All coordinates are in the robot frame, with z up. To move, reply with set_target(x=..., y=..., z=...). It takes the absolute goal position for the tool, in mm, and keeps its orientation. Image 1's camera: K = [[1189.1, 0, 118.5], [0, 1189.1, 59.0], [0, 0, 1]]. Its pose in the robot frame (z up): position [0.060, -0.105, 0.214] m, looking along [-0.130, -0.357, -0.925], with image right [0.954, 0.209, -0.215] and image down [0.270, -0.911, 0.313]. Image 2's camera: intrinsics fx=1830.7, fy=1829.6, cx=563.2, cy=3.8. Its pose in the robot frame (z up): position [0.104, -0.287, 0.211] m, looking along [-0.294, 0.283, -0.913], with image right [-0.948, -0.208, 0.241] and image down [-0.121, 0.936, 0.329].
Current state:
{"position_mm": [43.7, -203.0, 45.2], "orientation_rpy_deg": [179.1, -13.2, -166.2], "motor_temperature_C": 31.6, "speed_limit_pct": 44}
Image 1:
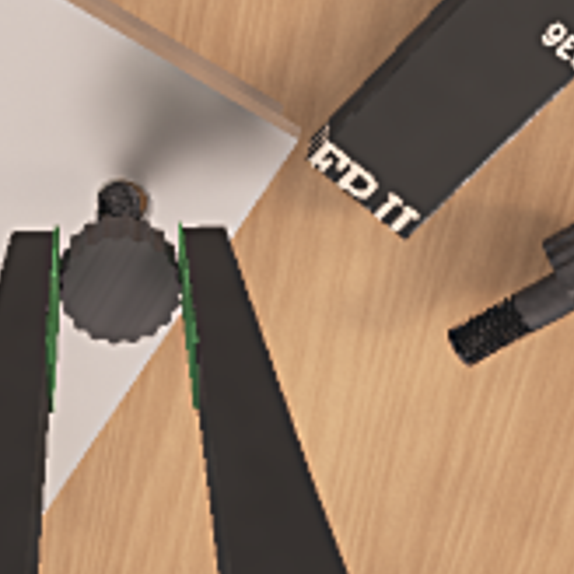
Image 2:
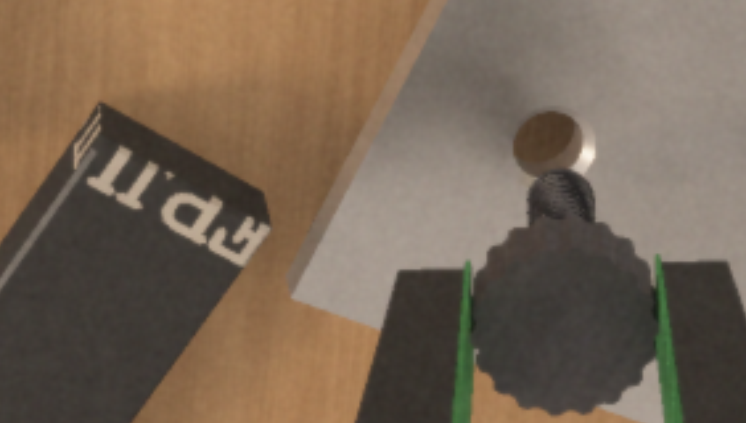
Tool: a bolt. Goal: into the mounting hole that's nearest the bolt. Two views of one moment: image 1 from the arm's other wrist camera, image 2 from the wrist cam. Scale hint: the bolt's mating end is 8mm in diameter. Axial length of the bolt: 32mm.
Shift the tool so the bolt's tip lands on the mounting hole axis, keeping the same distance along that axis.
set_target(x=44.3, y=-206.5, z=45.2)
